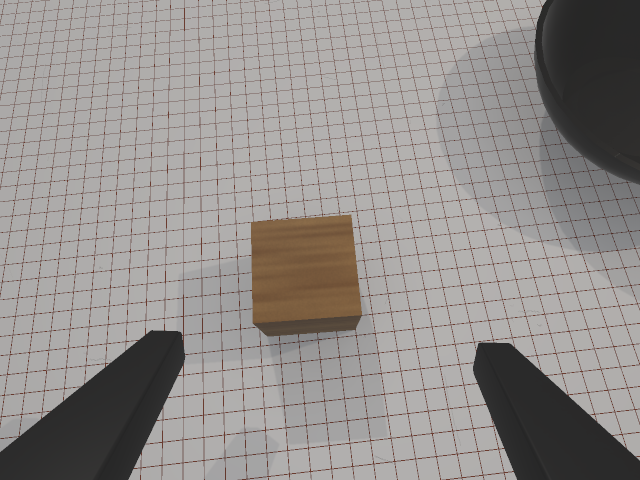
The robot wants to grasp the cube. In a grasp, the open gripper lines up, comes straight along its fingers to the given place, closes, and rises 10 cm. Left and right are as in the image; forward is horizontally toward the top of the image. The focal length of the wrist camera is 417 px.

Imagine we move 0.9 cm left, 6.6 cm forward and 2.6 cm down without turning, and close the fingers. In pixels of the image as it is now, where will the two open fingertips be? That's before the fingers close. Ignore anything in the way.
(201, 178) and (408, 184)

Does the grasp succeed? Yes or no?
No

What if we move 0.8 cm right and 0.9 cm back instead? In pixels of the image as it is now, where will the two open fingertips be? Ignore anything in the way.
(209, 379) and (510, 391)

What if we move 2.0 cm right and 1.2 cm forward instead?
(256, 301) and (540, 310)
